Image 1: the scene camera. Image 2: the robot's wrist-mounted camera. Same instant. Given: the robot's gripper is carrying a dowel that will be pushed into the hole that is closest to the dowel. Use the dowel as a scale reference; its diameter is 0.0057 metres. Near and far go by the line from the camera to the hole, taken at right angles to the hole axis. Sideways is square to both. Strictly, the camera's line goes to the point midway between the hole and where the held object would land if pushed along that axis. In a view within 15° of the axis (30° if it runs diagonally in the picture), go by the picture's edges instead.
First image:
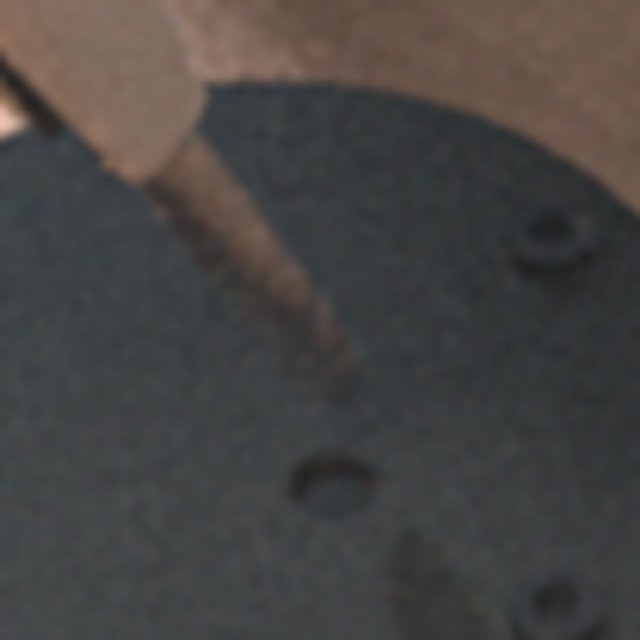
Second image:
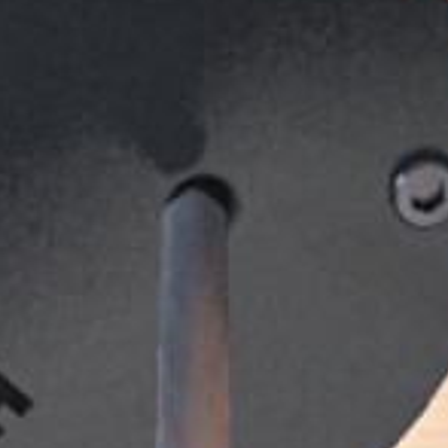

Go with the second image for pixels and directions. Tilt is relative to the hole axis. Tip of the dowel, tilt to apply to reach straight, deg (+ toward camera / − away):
-15.2°

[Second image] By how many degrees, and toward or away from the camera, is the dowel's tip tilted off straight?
15.2 degrees, toward the camera.

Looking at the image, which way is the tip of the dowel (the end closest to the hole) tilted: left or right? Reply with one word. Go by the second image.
right

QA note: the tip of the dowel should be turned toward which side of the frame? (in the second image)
Left

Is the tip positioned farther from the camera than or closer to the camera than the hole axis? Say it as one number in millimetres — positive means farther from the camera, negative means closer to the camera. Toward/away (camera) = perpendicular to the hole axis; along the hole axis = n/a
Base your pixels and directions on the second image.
-3.9
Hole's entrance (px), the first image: (334, 483)
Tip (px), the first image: (344, 391)
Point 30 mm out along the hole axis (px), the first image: (293, 185)
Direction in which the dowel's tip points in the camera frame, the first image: [0.43, 0.66, 0.62]
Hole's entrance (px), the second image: (203, 209)
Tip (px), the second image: (193, 195)
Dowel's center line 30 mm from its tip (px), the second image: (193, 445)
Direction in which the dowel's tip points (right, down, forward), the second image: [0.00, -0.76, 0.66]
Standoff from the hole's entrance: 5.5 mm
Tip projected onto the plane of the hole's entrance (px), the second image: (185, 174)
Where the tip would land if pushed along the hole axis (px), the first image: (351, 444)

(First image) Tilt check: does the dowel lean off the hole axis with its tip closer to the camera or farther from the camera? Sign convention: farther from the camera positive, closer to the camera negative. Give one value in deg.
6.4

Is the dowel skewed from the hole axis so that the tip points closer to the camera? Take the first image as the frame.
No
